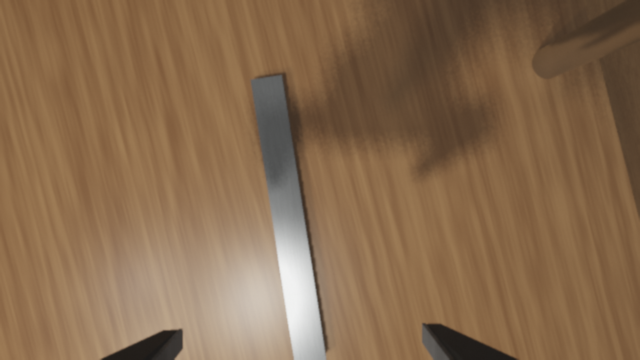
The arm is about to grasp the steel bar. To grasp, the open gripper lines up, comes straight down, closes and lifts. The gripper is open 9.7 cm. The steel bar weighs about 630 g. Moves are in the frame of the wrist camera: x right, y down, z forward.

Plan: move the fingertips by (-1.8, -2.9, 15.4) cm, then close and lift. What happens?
It's held firmly, and lifts cleanly.

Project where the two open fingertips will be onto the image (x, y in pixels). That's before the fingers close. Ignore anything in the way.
(230, 221) and (347, 219)

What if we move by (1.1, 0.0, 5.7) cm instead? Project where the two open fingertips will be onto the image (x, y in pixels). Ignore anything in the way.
(240, 294) and (412, 290)

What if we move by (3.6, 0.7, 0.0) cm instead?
(271, 356) and (508, 350)

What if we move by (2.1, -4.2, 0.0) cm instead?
(234, 233) and (472, 229)
